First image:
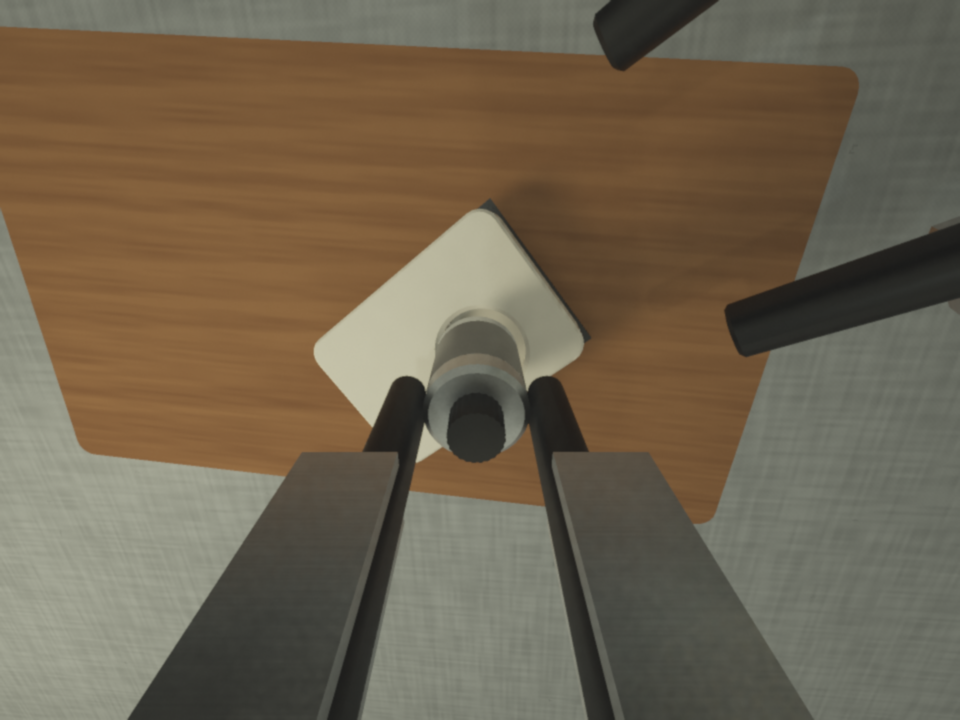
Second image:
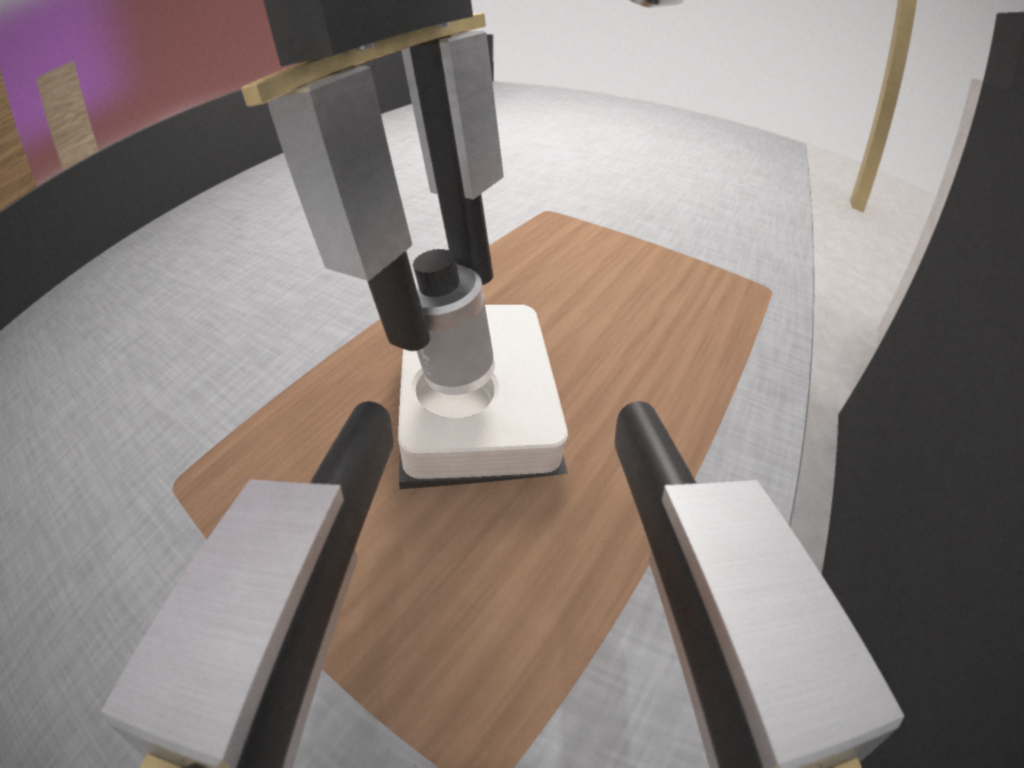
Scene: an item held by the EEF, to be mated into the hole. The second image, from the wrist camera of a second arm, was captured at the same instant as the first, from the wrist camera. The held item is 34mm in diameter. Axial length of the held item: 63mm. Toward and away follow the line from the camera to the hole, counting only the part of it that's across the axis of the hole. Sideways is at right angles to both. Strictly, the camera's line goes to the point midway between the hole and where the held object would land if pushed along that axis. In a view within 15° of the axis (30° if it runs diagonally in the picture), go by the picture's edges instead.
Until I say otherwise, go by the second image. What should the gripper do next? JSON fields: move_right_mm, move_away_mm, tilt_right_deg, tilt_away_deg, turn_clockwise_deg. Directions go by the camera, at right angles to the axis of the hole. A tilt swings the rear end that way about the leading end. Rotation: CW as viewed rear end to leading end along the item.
{"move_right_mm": -2.5, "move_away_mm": 1.4, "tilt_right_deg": 10, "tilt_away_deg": 3, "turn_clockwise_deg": 0}
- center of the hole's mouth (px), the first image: [481, 352]
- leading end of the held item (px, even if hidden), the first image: [477, 353]
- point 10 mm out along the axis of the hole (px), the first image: [478, 358]
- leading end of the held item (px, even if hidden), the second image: [460, 370]
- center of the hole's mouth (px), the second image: [455, 385]
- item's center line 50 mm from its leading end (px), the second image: [439, 286]
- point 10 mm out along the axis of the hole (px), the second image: [455, 370]
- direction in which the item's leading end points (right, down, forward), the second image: [0.10, 0.67, 0.73]
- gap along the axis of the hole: 11 mm
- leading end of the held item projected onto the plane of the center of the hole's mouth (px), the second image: [460, 387]
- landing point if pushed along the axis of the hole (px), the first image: [481, 346]

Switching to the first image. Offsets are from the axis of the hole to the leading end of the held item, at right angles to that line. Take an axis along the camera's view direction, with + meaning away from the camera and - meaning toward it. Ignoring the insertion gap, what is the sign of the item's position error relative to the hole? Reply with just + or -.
-

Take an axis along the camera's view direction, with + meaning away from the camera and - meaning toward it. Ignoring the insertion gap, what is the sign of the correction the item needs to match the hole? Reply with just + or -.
+
